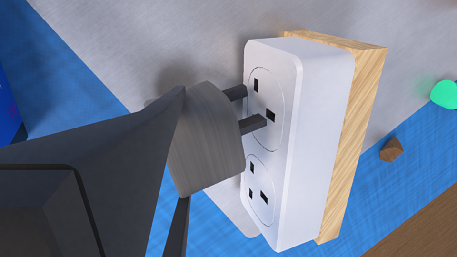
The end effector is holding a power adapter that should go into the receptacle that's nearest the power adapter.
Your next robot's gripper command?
Swing the power adapter's tail end 10.2 degrees toward the top of the picture and 5.2 degrees to the near side, pivoting on its tip. Move the power adapter 1.3 mm toward the top of the picture and 0.6 mm to the near side. Then guide it straight in.
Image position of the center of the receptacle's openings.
[263, 109]
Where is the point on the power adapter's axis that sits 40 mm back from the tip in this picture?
[187, 140]
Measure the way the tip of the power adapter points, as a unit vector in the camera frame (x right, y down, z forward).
[0.90, -0.35, 0.24]
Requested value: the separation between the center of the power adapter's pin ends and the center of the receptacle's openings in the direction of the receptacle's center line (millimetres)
4.1 mm
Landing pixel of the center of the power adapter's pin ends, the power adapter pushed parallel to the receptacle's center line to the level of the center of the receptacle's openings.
[263, 112]
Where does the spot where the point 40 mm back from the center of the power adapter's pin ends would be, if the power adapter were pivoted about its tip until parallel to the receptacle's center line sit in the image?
[184, 126]
